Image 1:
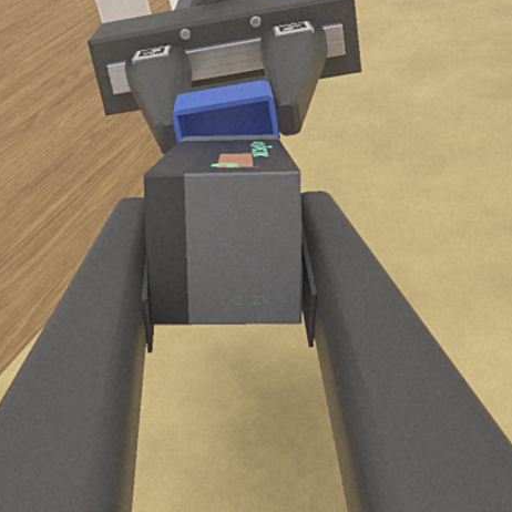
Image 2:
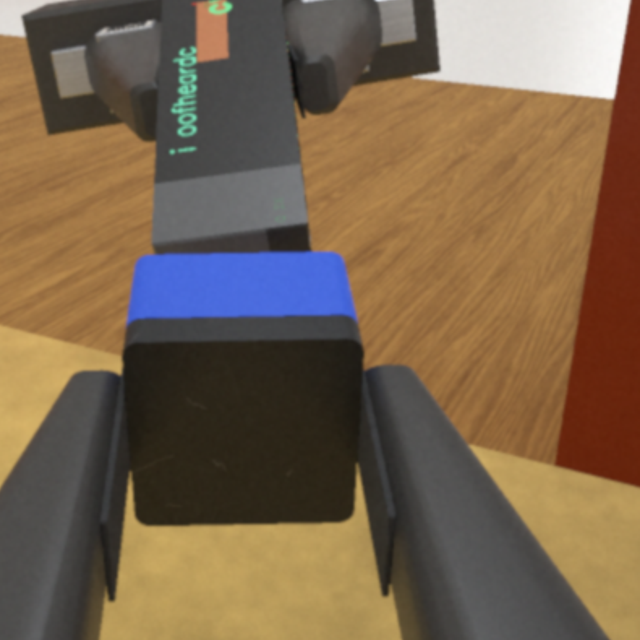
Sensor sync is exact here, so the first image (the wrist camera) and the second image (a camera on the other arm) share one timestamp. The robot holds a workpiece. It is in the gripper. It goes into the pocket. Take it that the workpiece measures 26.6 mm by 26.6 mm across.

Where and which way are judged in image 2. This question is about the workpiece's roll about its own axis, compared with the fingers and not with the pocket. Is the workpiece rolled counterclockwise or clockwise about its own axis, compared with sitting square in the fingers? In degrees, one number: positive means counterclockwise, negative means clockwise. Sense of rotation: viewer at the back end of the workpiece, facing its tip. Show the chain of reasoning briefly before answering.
Across its tip, its midline runs from [169, 299] to [312, 280]
Square in the fingers, that would run from [168, 298] to [312, 281]
So it's rolled about 1° clockwise
=> -1
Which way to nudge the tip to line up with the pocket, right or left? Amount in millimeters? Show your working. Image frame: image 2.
Tip at [240, 290], pocket at [240, 342]
Gap along the axis ≈ 20.1 mm
Pushed straight in, it lands at [242, 352]
Its miss has a component of 2.0 px right
Scale that way ≈ 6.26 px/mm
Offset = 2.0 / 6.26 = 0.3 mm
=> Left, 0.3 mm
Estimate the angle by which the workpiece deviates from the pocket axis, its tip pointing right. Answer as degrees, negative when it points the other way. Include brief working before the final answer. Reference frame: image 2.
Tip at [240, 290]
50 mm back along its center line: [233, 122]
If it were straight, that would be at [236, 176]
The difference has a component of 1.1 px left
At about 4.64 px/mm, that's 1.1 / 4.64 = 0.2 mm
Its back end leans asin(0.2 / 50) = 0° that way
=> 0
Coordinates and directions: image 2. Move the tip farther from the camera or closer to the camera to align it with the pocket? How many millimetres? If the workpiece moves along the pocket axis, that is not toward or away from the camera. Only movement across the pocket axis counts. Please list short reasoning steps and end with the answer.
Image 2: tip at [240, 290], pocket at [240, 342]
Image 1: tip at [231, 180], pocket at [230, 150]
Let g be the gap along the axis, d the offset away from image 2's camera, and s the offset to the right in image 2
s ≈ 0.3 mm
In image 2 it looks 9.3 mm out along the axis: 0.54 g - 0.84 d = 9.3
In image 1 it looks 8.9 mm out along the axis: 0.35 g + 0.93 d + 0.09 s = 8.9
Solving: g = 20.2 mm, d = 1.9 mm
=> Closer, 1.9 mm
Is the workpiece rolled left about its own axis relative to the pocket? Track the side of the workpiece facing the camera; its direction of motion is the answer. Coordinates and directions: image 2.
Yes
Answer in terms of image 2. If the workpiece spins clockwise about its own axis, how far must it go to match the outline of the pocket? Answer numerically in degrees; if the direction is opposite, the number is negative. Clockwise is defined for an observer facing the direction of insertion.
-8
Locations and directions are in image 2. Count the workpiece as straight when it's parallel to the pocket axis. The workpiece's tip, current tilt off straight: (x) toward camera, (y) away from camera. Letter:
y
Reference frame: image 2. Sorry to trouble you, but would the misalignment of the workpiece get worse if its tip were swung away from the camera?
Yes
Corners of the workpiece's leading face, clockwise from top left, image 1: [186, 137], [274, 135], [276, 223], [188, 224]
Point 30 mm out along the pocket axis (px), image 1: [232, 188]
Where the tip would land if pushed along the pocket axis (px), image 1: [230, 156]
